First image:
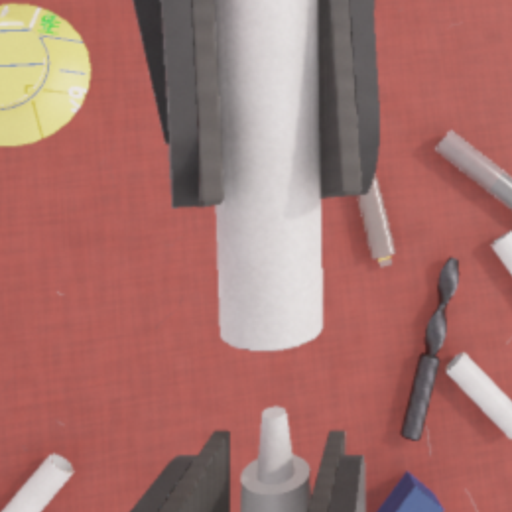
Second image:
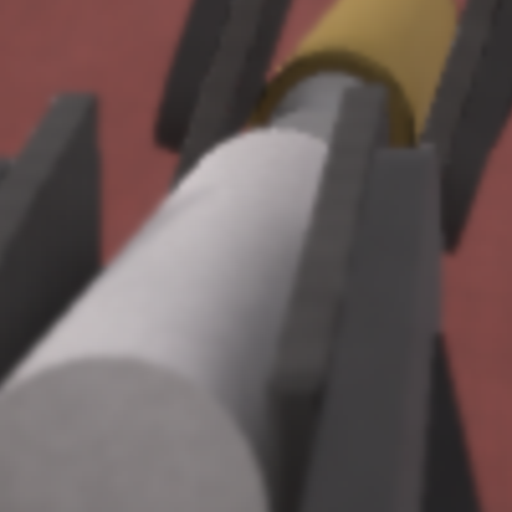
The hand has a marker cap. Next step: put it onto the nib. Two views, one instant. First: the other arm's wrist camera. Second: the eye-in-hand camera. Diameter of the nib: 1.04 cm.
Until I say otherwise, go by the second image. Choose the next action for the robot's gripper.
It's lined up and straight, so slide it straight on.
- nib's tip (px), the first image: (274,412)
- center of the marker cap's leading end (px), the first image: (272,330)
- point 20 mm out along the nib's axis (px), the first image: (270,271)
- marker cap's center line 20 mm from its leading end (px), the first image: (268,183)
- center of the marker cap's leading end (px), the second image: (272,238)
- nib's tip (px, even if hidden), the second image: (295,201)
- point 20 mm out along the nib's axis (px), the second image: (251,278)
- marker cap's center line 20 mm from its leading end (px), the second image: (218,331)
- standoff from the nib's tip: 11.9 mm
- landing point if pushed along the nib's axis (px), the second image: (296,196)
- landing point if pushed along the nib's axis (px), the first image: (274,414)
